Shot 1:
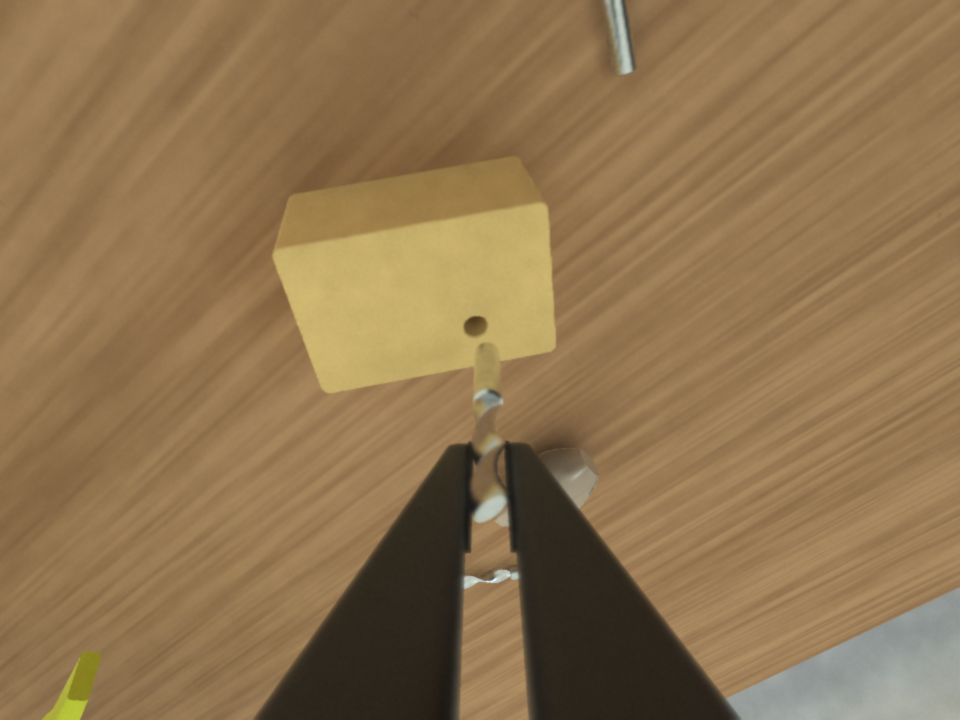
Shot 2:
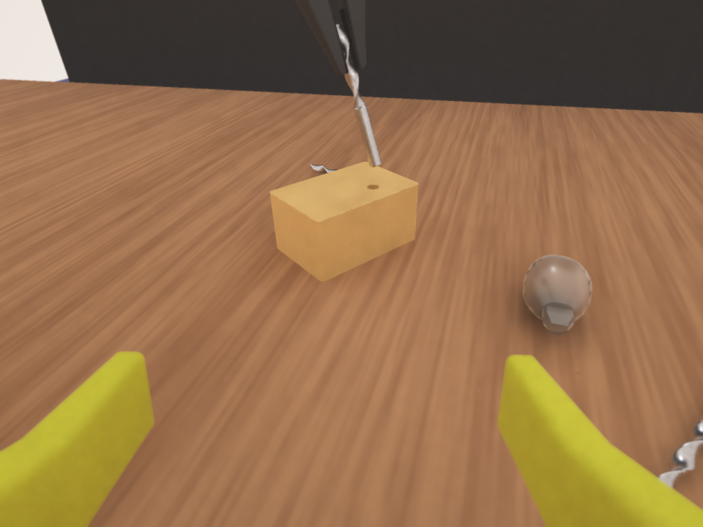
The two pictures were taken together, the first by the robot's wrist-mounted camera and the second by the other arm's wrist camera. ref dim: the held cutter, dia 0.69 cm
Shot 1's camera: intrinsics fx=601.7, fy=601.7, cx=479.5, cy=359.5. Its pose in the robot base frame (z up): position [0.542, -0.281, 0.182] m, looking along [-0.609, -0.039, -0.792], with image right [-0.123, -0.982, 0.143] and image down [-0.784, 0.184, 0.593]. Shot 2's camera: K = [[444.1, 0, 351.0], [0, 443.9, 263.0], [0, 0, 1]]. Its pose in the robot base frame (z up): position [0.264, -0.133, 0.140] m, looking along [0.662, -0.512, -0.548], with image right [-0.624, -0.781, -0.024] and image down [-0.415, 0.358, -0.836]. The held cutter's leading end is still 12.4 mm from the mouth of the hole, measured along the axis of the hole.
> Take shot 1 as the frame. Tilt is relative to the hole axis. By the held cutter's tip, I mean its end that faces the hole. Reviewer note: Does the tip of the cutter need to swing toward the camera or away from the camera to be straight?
The tip needs to swing 17° toward the camera.

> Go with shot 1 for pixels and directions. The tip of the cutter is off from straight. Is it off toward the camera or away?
away

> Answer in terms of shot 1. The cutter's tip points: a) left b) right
b

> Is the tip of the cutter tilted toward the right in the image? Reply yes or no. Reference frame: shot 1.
yes

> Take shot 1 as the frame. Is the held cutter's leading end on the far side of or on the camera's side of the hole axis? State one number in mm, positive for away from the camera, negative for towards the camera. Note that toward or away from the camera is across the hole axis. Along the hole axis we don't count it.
0.9

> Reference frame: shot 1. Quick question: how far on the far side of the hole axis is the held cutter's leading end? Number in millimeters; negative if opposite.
0.9

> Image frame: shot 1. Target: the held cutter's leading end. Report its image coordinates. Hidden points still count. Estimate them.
[487, 353]

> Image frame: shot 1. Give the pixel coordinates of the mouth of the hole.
[475, 326]

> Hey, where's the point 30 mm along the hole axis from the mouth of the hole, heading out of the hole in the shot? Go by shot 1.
[492, 392]

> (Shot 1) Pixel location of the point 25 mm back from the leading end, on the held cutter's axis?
[487, 390]

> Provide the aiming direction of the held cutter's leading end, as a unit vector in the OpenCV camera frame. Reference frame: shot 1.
[0.00, -0.37, 0.93]

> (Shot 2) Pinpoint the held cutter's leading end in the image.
[375, 165]

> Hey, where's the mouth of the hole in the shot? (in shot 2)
[373, 186]

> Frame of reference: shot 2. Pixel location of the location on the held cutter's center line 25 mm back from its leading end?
[363, 120]

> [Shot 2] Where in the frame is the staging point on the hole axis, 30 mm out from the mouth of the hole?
[373, 134]

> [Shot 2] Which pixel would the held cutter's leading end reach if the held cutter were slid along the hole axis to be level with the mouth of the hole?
[375, 186]

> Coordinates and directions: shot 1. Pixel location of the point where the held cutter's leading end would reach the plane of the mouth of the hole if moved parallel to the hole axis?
[480, 328]

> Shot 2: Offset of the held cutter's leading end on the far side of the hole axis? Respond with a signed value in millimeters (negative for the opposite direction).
0.3

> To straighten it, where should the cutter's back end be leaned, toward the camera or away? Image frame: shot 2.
It should be leaned toward the camera.

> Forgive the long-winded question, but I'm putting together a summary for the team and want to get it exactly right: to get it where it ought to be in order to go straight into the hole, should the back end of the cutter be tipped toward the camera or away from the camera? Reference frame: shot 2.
Toward
